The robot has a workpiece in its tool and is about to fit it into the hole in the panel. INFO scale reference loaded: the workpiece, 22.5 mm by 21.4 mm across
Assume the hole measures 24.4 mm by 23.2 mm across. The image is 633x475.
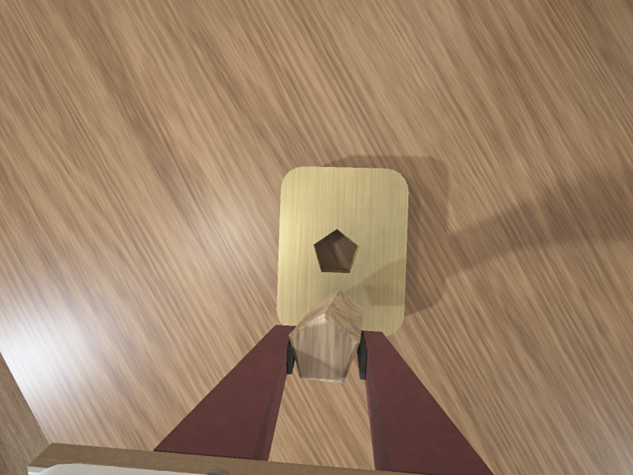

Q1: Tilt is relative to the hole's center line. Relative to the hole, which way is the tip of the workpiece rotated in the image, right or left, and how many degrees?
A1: Right, 7 degrees
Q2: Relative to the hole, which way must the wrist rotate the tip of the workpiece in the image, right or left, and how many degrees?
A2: Left, 7 degrees
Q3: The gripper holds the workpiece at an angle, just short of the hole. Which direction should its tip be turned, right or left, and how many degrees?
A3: Left, 7 degrees
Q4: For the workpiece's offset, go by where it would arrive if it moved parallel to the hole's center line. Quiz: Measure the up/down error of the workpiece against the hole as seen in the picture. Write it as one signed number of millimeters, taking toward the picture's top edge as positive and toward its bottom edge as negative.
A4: -27.4 mm
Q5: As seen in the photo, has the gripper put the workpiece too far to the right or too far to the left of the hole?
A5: It has put it too far to the right.
